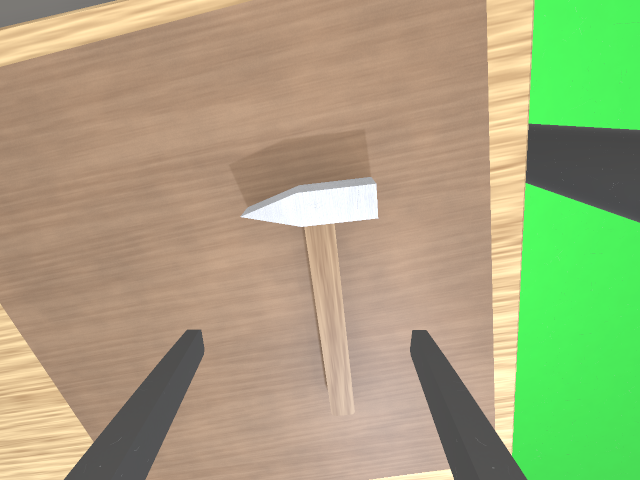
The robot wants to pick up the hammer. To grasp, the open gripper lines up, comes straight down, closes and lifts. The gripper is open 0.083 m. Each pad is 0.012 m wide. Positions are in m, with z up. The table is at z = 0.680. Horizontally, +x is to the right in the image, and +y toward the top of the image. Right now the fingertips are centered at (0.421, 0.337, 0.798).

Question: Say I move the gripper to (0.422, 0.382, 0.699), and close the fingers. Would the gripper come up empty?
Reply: Yes

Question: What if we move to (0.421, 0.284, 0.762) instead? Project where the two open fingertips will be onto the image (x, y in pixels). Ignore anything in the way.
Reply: (237, 374) and (384, 374)

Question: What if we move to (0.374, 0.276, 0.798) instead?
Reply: (121, 444) and (298, 445)

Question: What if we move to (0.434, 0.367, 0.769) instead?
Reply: (246, 243) and (431, 243)

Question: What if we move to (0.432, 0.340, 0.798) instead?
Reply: (229, 334) and (439, 334)

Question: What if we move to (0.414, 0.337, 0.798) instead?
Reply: (187, 339) and (395, 339)

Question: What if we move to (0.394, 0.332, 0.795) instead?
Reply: (142, 344) and (342, 345)

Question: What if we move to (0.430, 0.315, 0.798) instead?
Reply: (231, 381) and (427, 381)

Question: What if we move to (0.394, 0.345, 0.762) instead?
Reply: (172, 278) and (339, 277)
